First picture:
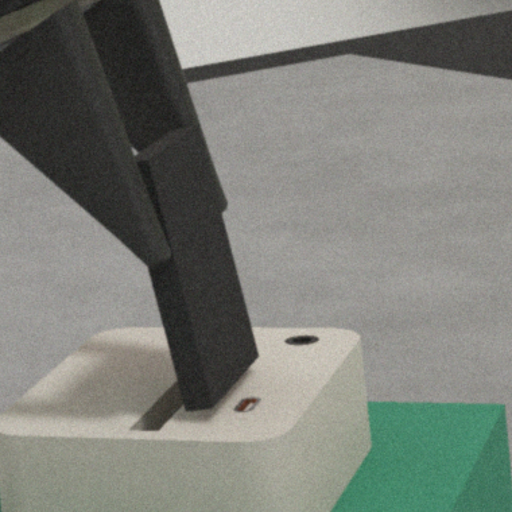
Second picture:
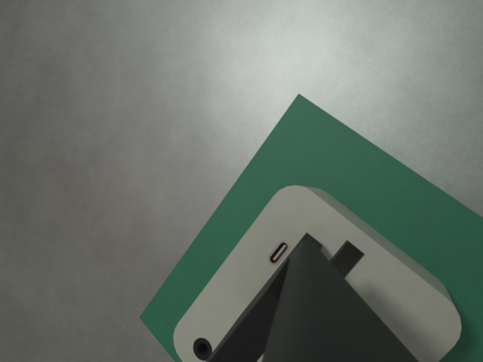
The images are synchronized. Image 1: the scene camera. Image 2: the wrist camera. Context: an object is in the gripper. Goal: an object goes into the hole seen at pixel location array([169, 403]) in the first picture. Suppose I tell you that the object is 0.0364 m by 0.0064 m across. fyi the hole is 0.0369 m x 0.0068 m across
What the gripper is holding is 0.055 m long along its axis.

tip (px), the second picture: [280, 280]
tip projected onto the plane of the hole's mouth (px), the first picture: [225, 396]
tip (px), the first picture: [223, 383]
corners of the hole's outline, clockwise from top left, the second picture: [347, 239], [365, 254], [293, 337], [277, 322]

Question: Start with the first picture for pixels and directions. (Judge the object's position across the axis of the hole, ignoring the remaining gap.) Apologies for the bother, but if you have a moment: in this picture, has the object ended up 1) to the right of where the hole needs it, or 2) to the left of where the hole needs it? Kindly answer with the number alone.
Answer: 1

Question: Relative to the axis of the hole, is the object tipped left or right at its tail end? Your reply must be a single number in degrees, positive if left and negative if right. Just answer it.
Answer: 8

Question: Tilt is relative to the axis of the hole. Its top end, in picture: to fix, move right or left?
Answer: right
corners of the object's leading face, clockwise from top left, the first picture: [233, 360], [259, 357], [213, 408], [185, 412]
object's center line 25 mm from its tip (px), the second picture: [262, 309]

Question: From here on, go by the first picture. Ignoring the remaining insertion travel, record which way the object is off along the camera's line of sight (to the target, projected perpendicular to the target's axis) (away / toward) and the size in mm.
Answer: Away, 1.7 mm

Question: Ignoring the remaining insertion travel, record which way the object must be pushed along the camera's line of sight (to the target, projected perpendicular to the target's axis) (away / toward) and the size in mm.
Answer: Toward, 1.7 mm
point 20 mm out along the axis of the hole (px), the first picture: [159, 315]
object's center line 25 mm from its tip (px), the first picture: [195, 275]

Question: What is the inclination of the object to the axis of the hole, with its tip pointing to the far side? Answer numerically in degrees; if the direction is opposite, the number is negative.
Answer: -3

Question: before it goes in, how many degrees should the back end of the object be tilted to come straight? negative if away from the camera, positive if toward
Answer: +3°
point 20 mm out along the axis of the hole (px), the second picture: [303, 306]
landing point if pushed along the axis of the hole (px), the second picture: [283, 278]
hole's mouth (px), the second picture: [319, 289]
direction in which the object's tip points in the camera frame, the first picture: [0.26, 0.97, 0.03]
